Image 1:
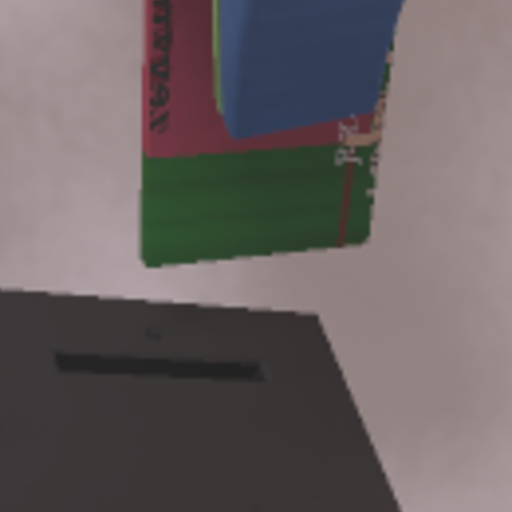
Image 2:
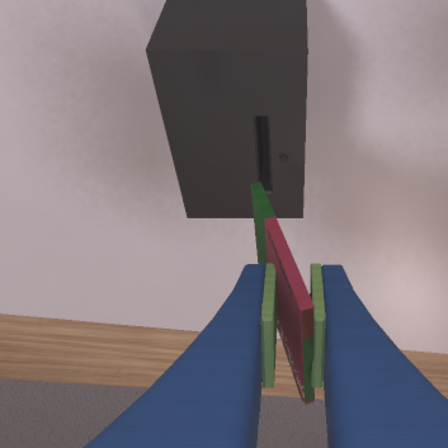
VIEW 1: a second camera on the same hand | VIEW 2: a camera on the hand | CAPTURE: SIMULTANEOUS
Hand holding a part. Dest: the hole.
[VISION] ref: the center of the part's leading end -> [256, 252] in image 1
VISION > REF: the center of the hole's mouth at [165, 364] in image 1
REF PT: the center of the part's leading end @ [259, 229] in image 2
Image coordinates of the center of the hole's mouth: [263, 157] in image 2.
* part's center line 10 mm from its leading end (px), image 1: [263, 156]
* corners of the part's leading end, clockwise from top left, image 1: [139, 259], [359, 236], [367, 245], [146, 269]
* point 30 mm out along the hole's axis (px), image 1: [271, 144]
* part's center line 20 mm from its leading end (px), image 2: [286, 301]
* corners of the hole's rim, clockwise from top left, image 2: [255, 117], [267, 117], [270, 192], [260, 192]
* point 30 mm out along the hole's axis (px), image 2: [255, 274]
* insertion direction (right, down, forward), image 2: [-0.01, -0.69, 0.72]
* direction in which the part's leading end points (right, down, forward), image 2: [-0.31, -0.49, 0.81]
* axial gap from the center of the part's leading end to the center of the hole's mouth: 17.1 mm
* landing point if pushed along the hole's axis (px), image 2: [263, 169]
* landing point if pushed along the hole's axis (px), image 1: [198, 367]
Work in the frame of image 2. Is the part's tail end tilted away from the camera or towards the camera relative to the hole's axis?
towards
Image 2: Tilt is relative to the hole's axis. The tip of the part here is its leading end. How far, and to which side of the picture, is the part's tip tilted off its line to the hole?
16° to the left
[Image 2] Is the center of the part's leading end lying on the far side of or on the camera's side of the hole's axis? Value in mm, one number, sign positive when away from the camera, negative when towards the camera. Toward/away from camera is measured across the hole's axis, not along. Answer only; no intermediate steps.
3.9
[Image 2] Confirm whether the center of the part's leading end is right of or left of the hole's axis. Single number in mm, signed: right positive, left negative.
0.2
